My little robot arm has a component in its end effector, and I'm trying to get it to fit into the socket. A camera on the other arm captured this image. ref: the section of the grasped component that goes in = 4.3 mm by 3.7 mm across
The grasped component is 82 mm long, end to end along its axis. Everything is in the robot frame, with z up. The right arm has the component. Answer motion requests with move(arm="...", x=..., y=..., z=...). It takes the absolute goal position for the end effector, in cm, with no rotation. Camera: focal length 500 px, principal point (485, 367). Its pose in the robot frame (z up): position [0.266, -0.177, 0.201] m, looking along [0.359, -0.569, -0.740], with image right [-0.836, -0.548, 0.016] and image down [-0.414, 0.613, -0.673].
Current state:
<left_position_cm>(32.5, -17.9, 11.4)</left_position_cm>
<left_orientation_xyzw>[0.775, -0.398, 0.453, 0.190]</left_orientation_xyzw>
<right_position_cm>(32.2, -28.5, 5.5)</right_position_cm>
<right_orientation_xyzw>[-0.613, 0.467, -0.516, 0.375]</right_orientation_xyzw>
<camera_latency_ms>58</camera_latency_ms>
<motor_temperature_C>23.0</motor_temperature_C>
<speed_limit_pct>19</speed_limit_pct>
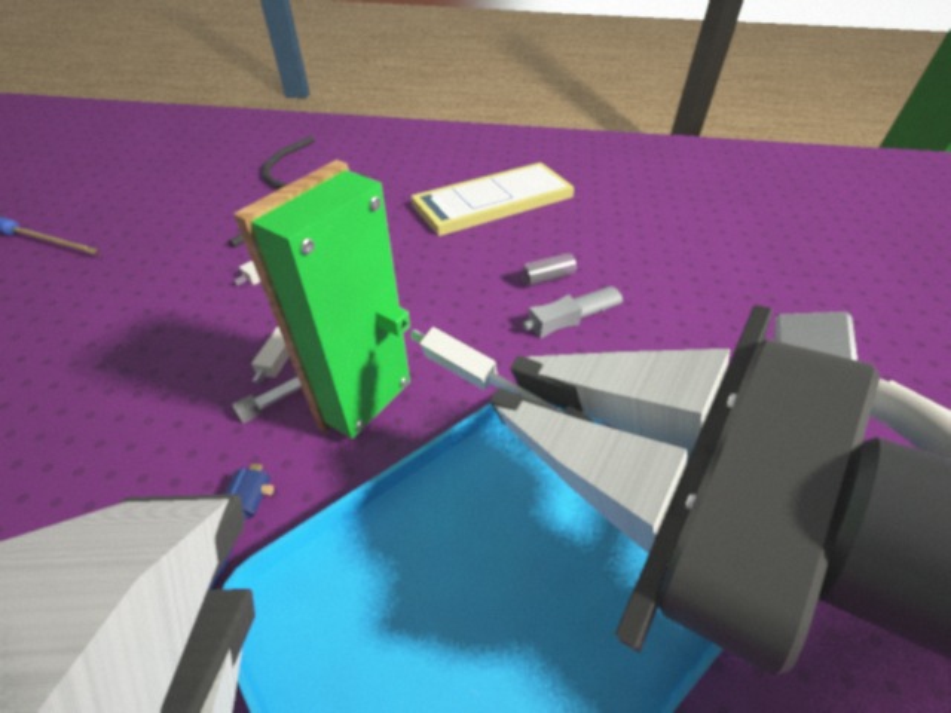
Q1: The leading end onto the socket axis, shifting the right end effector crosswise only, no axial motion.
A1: move(arm="right", x=32.2, y=-29.0, z=5.1)

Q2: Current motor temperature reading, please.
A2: 23.0 C

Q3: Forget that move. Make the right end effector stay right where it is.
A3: move(arm="right", x=32.2, y=-28.5, z=5.5)
